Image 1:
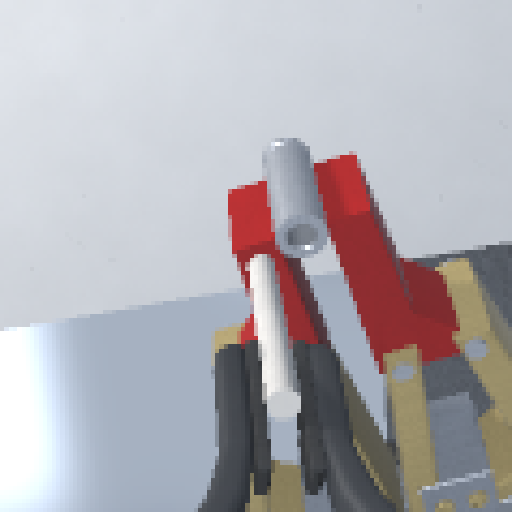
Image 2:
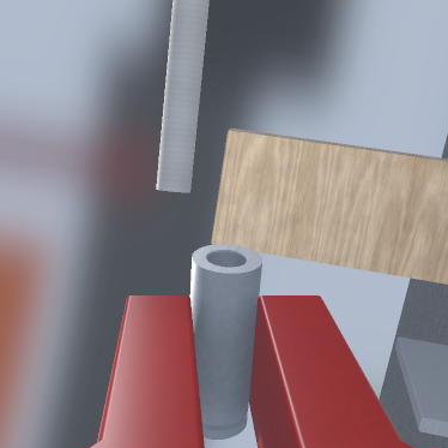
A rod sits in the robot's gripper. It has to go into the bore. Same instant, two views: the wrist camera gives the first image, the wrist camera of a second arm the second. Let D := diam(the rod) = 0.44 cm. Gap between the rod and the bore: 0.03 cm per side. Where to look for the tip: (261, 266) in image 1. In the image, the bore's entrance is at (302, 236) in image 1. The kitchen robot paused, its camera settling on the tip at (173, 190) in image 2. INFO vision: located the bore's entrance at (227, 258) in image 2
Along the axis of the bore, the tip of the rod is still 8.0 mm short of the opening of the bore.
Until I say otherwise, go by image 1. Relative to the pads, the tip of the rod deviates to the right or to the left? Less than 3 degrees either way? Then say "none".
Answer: none
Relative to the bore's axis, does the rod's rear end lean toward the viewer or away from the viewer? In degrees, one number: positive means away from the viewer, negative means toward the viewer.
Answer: -16
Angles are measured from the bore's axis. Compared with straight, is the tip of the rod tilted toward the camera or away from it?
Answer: The tip is tilted 16° away from the camera.
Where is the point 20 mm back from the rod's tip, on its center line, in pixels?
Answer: (270, 318)
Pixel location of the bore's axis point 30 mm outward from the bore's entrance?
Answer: (325, 358)
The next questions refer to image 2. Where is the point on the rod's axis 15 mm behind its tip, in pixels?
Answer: (184, 67)
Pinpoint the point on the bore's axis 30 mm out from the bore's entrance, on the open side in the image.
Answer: (245, 7)
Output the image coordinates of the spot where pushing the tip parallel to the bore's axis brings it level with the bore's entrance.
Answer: (171, 249)
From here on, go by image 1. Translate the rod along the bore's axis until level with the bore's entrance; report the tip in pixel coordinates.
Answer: (257, 237)
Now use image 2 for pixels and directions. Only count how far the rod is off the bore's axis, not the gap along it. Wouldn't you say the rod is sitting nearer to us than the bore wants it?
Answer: No
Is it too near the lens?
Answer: No
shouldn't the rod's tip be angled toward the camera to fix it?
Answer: no
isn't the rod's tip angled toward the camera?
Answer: yes
